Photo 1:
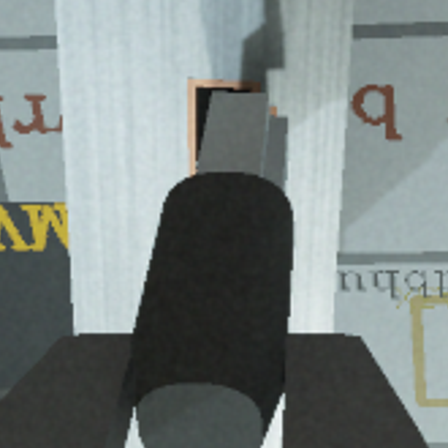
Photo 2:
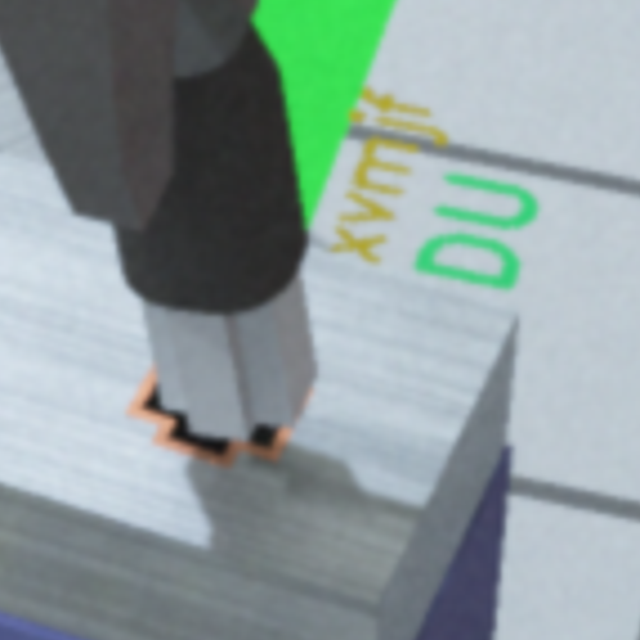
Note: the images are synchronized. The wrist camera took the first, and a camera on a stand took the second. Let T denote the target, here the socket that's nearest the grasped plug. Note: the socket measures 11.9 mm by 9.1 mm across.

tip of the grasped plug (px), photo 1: [243, 130]
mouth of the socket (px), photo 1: [223, 129]
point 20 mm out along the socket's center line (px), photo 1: [204, 226]
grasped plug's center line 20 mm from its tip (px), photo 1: [224, 258]
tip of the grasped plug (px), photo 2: [241, 392]
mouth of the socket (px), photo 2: [219, 401]
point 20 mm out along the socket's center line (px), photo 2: [221, 235]
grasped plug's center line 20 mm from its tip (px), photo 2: [207, 212]
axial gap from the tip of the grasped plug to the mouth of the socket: 5.3 mm
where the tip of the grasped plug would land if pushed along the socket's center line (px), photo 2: [240, 435]
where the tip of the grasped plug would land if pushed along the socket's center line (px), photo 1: [246, 109]

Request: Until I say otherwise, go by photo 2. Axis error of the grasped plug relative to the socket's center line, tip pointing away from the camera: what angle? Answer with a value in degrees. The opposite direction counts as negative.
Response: -3.9

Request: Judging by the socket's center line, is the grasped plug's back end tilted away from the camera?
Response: yes

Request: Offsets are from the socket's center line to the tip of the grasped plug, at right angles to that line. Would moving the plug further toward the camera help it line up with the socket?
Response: No

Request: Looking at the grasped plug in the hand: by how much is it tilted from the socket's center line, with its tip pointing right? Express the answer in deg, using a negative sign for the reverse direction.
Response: +8.3

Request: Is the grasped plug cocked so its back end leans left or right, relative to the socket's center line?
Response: left

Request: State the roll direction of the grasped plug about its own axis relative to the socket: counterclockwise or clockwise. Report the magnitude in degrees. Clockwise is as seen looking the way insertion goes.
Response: 2.8° counterclockwise

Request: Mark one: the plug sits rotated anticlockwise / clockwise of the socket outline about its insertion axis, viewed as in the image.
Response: anticlockwise

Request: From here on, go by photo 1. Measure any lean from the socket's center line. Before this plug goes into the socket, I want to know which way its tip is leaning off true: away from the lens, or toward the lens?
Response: Toward the lens

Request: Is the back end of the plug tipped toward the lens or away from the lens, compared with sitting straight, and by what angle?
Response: Away from the lens, 9.1°
